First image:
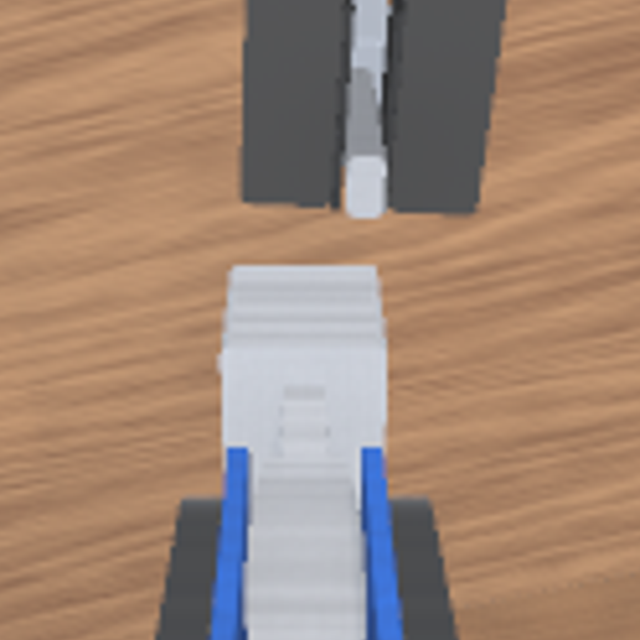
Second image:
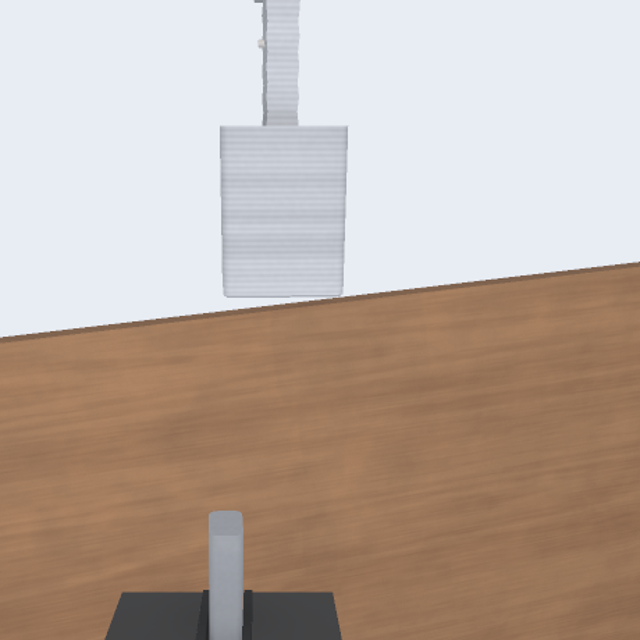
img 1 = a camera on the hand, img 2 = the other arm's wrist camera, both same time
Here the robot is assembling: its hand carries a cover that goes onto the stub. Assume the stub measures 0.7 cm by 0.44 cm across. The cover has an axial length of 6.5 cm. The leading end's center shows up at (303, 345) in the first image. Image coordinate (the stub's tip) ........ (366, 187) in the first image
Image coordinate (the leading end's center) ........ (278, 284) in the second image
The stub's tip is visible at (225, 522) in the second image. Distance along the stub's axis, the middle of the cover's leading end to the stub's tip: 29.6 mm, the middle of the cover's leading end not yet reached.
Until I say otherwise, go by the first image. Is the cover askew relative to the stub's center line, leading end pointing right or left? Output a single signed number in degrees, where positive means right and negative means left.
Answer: -1
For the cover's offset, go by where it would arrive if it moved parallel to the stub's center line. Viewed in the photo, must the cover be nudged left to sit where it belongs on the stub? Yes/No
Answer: No
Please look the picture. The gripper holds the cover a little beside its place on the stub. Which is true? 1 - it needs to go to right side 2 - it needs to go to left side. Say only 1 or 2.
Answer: 1
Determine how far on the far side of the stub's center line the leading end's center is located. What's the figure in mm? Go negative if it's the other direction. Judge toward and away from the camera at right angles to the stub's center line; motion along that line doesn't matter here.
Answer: 6
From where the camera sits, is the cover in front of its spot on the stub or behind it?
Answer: behind
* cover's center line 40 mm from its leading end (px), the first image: (304, 576)
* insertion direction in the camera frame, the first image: [0.01, -0.54, 0.84]
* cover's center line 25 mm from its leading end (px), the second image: (279, 66)
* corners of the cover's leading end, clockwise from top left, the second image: (222, 273), (325, 272), (344, 297), (223, 298)
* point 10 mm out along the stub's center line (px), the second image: (225, 450)
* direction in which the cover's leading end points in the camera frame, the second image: [0.00, 0.95, 0.33]
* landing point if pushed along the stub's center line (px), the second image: (274, 501)
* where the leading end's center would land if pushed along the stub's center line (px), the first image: (306, 239)
